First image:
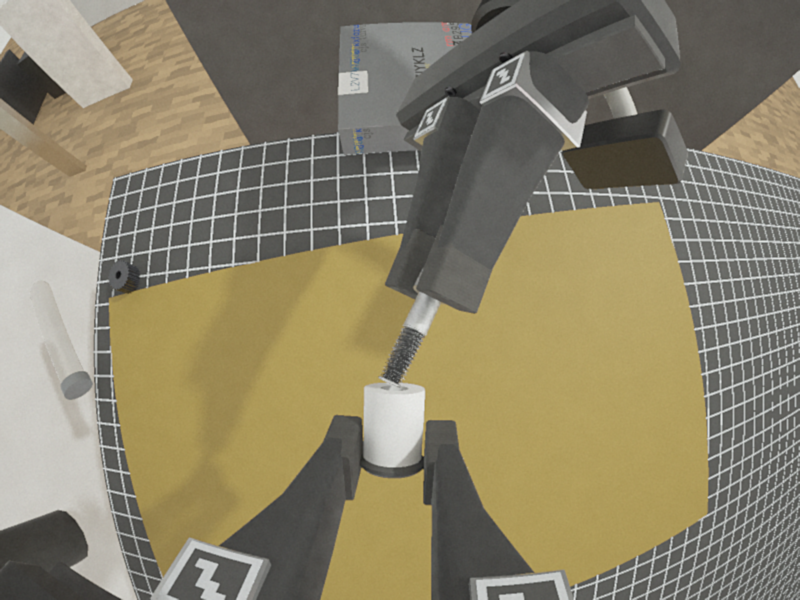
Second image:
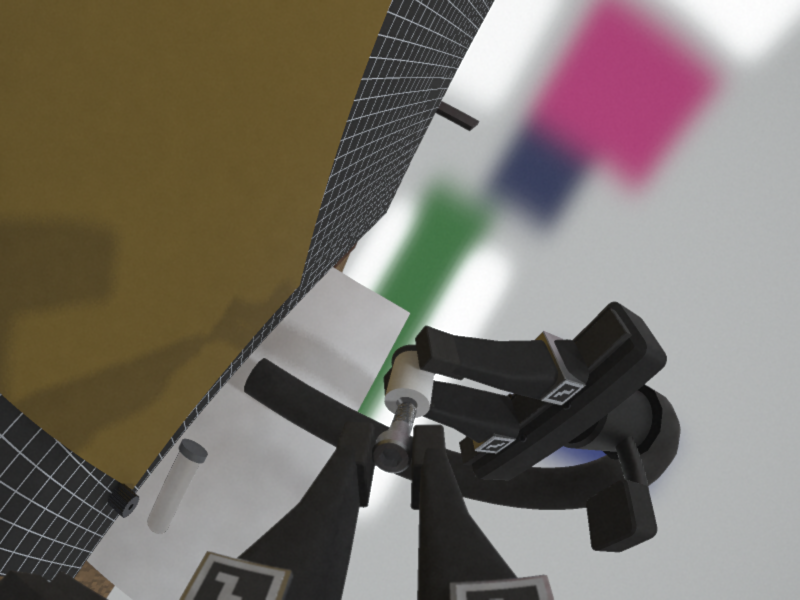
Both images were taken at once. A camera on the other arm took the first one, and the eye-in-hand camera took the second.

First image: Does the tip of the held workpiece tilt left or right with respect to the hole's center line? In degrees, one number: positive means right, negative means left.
-24.1
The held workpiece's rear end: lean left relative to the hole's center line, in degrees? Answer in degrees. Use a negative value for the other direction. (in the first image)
-24.1
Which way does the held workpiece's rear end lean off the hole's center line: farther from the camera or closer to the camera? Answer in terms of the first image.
farther
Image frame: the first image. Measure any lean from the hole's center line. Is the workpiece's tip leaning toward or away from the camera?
It's leaning toward the camera.
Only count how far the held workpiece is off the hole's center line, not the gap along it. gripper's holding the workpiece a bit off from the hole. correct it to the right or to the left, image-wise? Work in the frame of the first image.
to the right
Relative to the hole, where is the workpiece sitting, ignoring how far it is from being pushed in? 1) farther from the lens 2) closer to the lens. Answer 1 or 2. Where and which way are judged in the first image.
2
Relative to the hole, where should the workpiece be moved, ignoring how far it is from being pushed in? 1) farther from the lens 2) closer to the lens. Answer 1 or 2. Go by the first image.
1
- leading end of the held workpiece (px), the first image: (389,383)
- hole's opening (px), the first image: (394,388)
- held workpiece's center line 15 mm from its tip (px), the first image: (410,339)
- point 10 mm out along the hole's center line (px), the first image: (395,356)
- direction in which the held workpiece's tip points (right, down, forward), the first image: [-0.43, 0.87, -0.23]
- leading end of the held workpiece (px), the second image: (406,410)
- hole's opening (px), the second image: (406,404)
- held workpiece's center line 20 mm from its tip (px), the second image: (399,432)
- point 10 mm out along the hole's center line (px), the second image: (402,423)
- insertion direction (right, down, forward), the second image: [0.16, -0.53, 0.83]
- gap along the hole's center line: 1.8 mm
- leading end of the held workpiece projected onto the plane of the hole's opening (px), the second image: (407,407)
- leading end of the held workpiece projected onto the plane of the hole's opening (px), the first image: (388,388)
